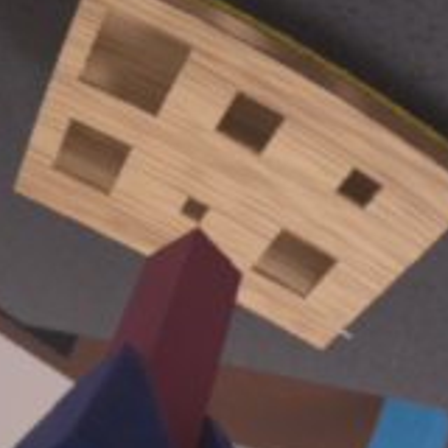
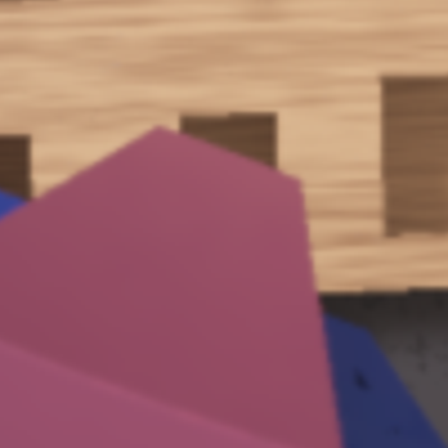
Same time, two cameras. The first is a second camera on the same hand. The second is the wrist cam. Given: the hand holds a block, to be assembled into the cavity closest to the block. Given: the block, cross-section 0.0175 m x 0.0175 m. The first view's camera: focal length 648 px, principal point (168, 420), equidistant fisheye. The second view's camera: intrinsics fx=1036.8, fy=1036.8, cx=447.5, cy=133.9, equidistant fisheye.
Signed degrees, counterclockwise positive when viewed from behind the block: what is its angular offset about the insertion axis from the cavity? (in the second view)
-23

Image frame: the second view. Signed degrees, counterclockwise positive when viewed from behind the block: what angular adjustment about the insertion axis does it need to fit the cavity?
+23
